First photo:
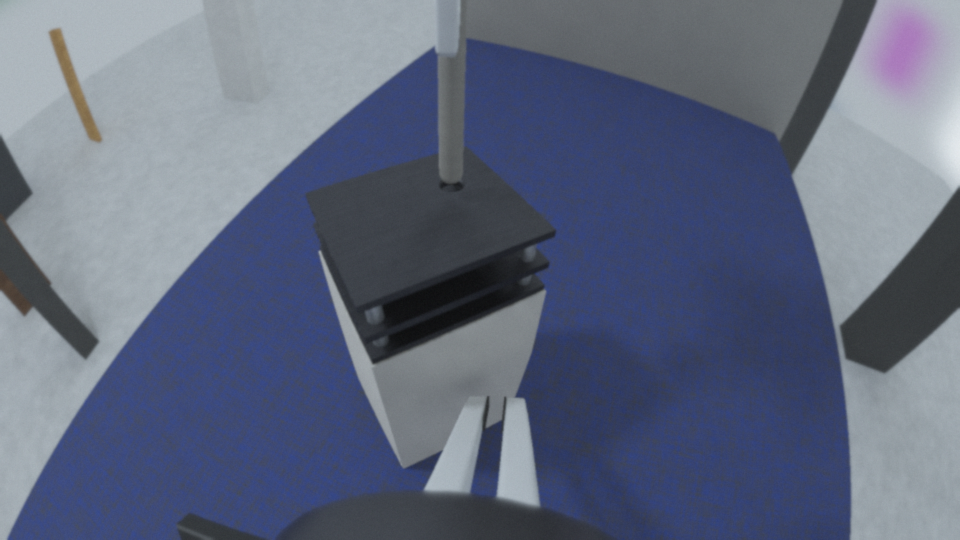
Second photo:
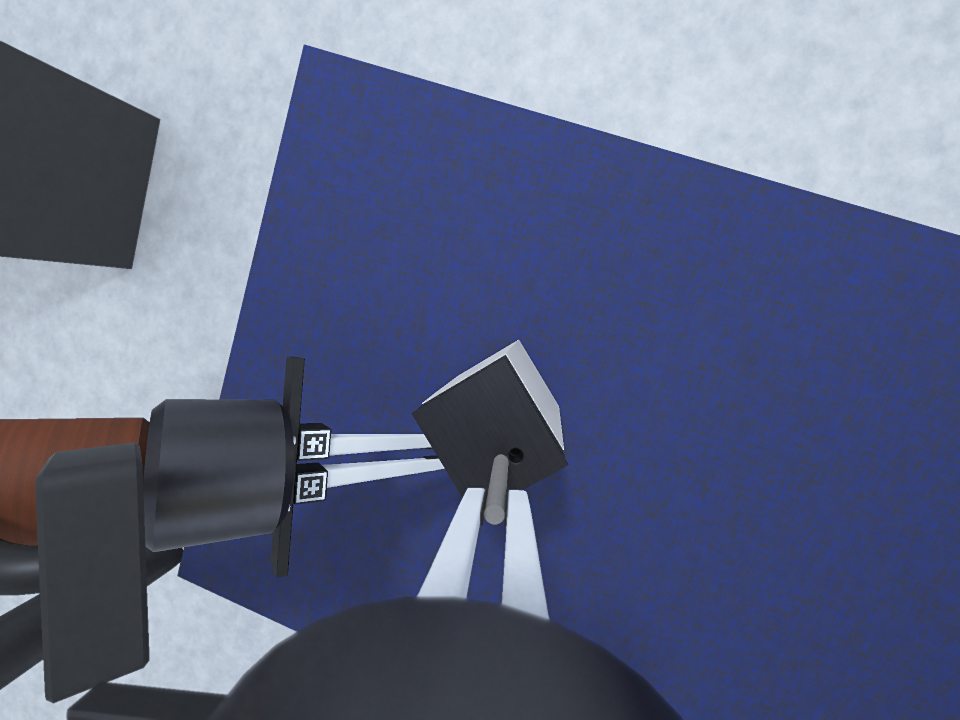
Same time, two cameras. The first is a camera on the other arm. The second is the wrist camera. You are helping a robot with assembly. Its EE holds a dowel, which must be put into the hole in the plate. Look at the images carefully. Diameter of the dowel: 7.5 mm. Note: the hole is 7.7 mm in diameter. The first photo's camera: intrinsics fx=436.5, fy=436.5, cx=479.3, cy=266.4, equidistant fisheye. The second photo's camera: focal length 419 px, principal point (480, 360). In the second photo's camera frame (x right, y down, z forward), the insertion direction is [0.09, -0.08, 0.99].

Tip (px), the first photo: (451, 181)
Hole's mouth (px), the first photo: (451, 184)
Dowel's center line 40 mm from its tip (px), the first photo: (451, 63)
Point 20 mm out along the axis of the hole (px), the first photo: (451, 133)
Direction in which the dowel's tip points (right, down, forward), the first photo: [-0.04, 0.70, 0.71]
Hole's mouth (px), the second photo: (515, 456)
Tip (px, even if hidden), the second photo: (501, 459)
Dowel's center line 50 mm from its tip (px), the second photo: (496, 499)
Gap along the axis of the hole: 6 mm
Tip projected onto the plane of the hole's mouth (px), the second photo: (501, 456)
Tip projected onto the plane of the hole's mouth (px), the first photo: (451, 196)
